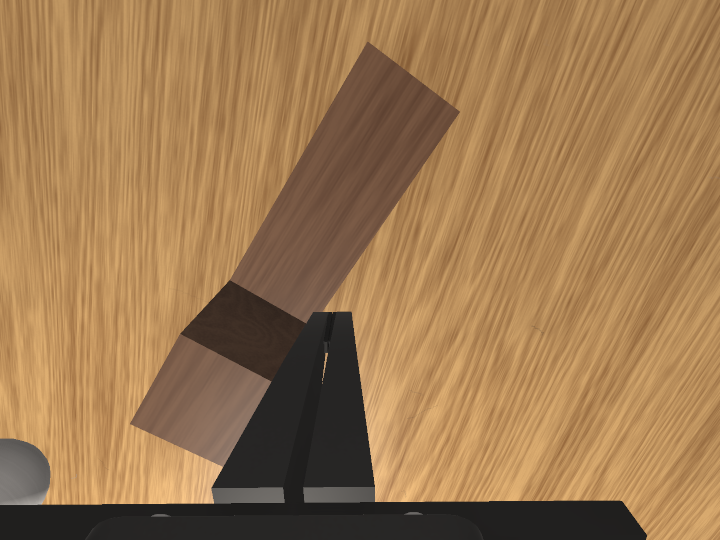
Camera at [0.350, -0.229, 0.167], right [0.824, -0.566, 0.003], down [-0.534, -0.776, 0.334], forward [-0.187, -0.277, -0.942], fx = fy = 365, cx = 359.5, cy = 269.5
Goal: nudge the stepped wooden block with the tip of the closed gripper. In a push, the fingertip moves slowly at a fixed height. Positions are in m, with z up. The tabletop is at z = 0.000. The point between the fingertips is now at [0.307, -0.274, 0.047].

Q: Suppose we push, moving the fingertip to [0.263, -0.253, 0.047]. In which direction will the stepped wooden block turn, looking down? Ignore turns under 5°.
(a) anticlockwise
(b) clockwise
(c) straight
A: c
